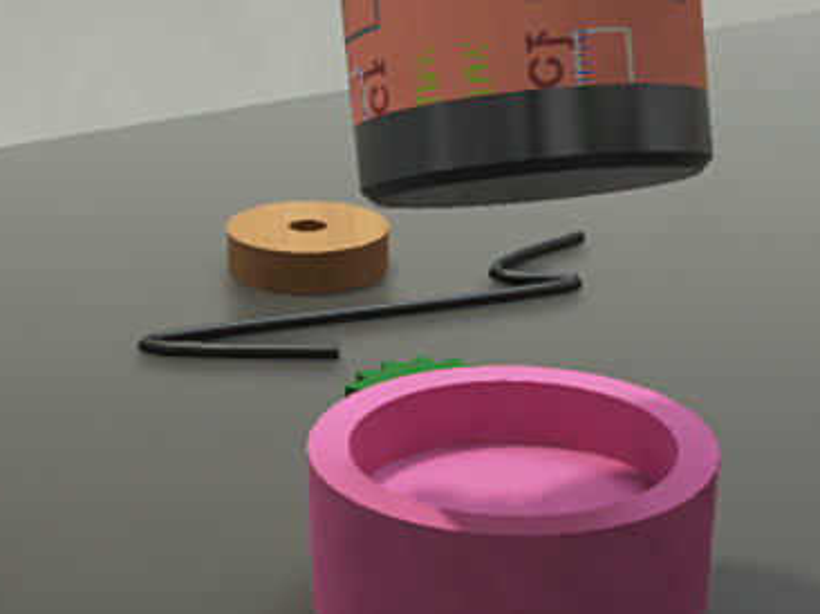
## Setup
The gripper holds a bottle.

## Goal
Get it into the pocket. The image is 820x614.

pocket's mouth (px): [513, 443]
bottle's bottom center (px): [537, 188]
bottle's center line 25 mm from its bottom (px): [522, 25]
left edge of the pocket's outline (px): [348, 438]
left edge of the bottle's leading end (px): [374, 204]
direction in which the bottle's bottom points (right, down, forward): [0.09, 0.98, 0.15]
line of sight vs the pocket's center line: 66°
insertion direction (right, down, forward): [-0.02, 0.86, 0.51]
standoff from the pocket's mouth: 48.0 mm
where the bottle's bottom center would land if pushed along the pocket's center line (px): [529, 465]
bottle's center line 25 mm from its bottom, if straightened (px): [542, 26]
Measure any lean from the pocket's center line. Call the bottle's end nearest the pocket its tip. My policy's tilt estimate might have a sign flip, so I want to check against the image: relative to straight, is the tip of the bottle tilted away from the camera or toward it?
The tip is tilted toward the camera.
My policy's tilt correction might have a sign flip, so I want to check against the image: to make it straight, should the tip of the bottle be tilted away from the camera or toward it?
The tip should be tilted away from the camera.
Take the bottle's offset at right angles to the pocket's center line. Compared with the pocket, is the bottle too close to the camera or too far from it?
Too close
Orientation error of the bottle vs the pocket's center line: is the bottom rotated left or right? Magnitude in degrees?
right, 7°
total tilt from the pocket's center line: 23°
